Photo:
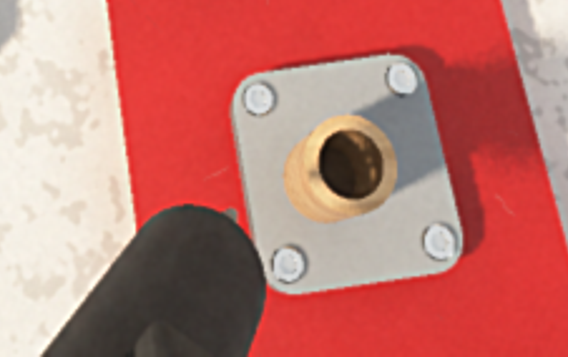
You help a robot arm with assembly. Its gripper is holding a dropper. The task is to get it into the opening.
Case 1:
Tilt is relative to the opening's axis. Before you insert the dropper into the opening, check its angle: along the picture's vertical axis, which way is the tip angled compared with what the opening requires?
Up
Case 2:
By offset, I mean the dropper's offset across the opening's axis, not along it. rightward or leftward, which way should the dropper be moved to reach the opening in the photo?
rightward
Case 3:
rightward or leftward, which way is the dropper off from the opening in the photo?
leftward
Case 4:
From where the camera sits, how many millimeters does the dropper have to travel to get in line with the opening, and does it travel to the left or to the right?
24 mm, to the right
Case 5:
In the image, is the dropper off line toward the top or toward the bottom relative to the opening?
Toward the bottom
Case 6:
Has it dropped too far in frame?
Yes
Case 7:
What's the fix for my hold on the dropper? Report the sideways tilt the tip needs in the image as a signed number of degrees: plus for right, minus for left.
-13°
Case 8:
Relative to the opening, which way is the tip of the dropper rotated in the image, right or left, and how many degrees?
Right, 13 degrees
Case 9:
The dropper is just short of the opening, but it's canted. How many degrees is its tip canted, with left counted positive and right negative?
-13°
